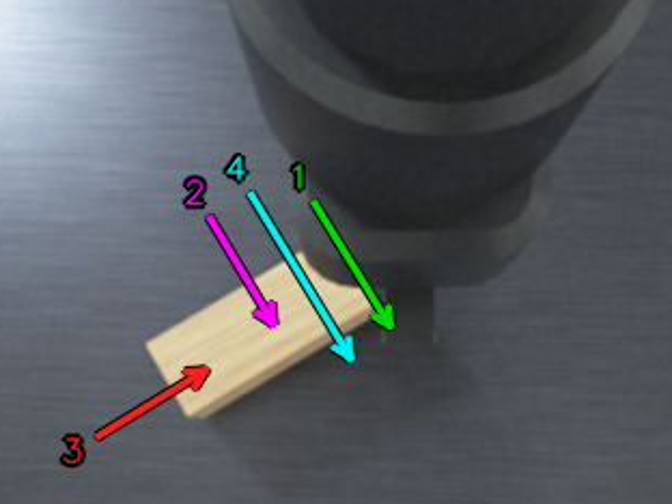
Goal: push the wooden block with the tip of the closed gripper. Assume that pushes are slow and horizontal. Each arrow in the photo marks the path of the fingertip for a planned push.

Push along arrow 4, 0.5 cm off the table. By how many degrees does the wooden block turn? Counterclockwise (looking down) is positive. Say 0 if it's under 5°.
-65

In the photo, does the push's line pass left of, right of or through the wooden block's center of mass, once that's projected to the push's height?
Right of it
